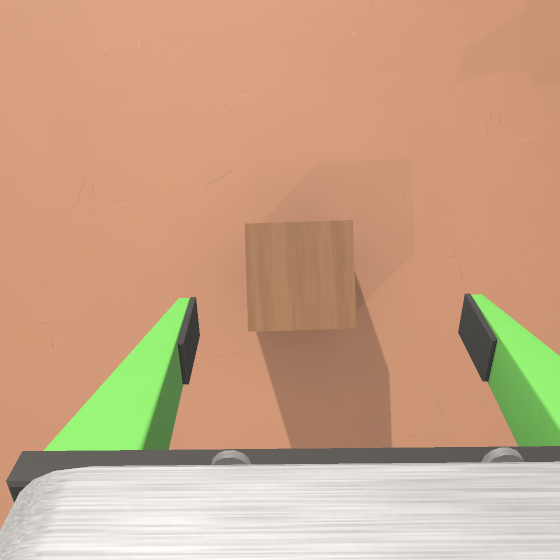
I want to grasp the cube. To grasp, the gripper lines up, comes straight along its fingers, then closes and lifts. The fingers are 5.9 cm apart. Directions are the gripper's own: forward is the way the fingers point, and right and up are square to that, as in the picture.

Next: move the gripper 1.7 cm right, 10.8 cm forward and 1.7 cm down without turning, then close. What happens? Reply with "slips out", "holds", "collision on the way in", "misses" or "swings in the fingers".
collision on the way in

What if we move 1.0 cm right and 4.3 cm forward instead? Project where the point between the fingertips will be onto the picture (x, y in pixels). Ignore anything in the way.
[352, 235]

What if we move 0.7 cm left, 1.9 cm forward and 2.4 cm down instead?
[296, 350]

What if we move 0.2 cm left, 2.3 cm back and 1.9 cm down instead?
[323, 455]

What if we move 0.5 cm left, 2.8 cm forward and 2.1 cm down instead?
[302, 324]

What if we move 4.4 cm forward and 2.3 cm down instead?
[316, 299]

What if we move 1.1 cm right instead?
[378, 314]
